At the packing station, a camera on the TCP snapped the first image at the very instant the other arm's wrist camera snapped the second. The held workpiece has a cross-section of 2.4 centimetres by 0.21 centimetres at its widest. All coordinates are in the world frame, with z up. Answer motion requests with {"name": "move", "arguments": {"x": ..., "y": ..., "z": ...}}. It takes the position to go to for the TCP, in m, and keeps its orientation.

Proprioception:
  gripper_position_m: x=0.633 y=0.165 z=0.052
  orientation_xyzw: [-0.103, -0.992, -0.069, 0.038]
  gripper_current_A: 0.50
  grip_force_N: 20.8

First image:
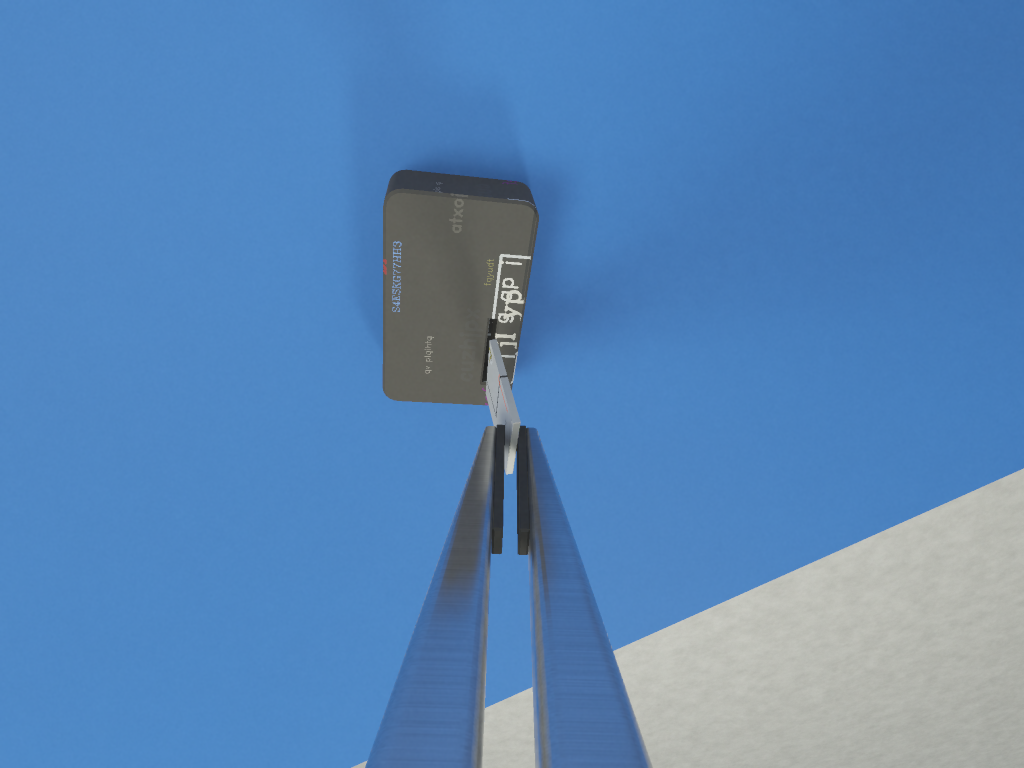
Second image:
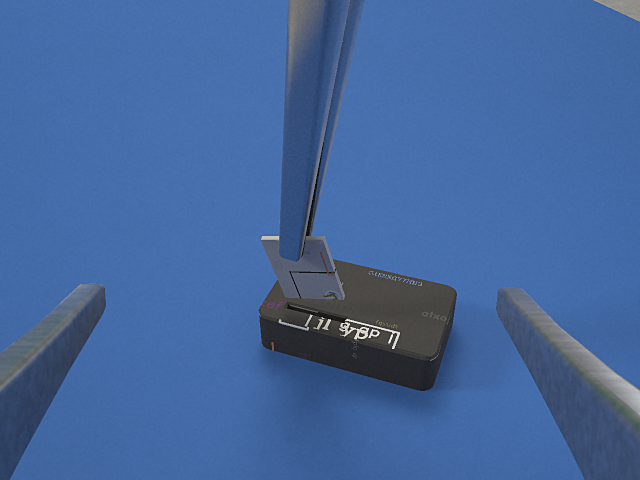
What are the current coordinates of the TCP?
x=0.633 y=0.165 z=0.052

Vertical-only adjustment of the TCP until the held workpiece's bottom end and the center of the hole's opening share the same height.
{"name": "move", "arguments": {"x": 0.633, "y": 0.165, "z": 0.044}}

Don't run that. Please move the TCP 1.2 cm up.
{"name": "move", "arguments": {"x": 0.633, "y": 0.165, "z": 0.064}}
